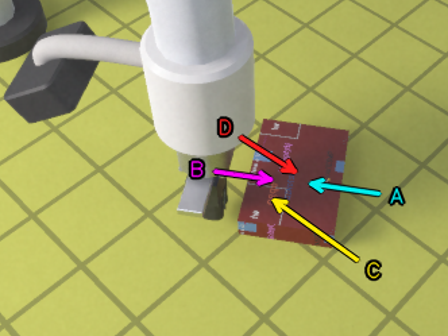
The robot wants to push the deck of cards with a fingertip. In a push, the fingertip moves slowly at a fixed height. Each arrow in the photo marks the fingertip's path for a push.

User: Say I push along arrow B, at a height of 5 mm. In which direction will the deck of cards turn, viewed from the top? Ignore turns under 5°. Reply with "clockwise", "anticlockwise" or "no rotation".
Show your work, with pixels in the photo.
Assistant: The push goes from (215, 171) to (270, 179).
In the photo, it goes mostly right.
The center of mass is at (296, 180). Projected to the push's height, it's at (295, 184).
The push's line passes through the center of mass.
Pushing right, through the center of mass, slides it with almost no turn.
Answer: no rotation
